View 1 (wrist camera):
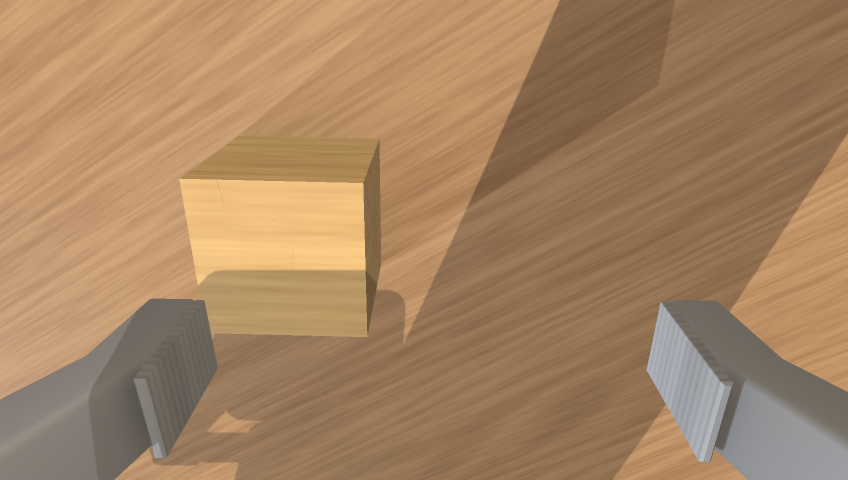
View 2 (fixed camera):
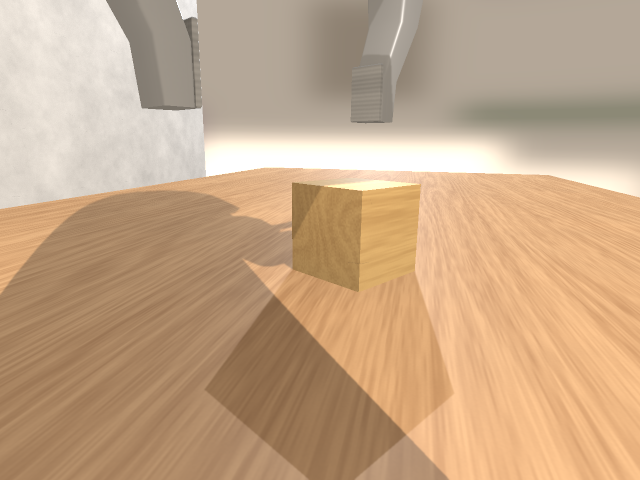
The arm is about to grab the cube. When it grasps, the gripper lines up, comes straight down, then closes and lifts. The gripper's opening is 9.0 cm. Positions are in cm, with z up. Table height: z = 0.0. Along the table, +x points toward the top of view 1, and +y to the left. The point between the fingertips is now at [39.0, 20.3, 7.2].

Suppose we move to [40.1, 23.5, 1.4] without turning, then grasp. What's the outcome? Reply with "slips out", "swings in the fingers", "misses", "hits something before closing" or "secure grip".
secure grip

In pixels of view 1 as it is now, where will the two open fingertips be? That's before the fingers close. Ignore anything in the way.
[172, 190] and [477, 190]

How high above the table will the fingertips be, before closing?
1.4 cm

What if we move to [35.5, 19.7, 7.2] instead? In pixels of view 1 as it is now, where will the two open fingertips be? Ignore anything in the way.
[266, 462] and [654, 465]

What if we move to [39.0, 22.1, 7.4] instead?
[123, 340] and [568, 342]

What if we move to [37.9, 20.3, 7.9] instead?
[208, 401] and [656, 403]

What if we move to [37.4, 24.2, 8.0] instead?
[22, 422] and [461, 424]
